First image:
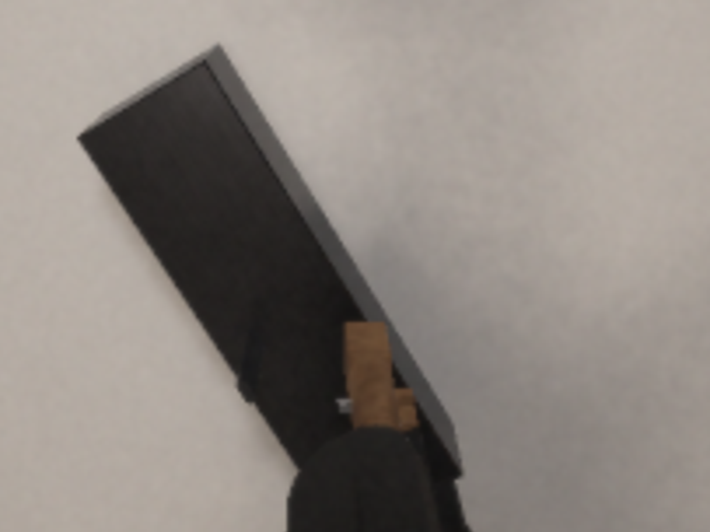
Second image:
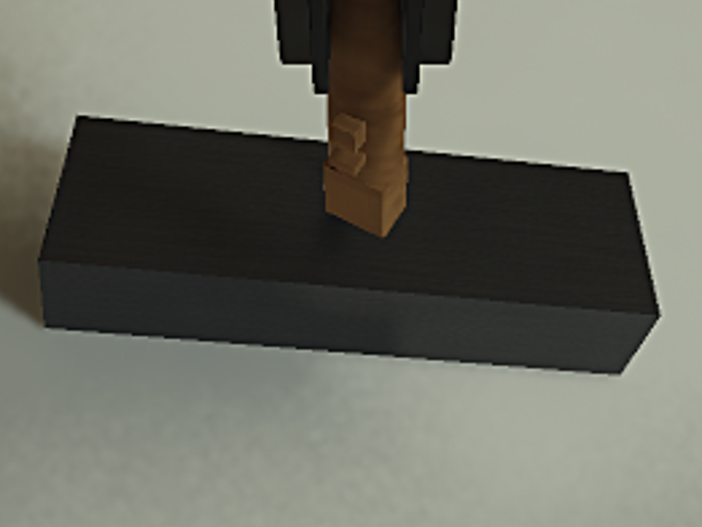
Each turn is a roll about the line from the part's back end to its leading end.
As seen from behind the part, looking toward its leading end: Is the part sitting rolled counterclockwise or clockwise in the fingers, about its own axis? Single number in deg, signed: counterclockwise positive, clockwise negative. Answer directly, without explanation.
-30

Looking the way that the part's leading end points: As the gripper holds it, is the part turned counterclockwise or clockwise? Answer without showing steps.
Clockwise

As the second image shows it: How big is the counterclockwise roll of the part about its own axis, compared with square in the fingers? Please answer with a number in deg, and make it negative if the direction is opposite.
-30

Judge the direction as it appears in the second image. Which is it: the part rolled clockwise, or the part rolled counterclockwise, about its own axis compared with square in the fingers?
Clockwise
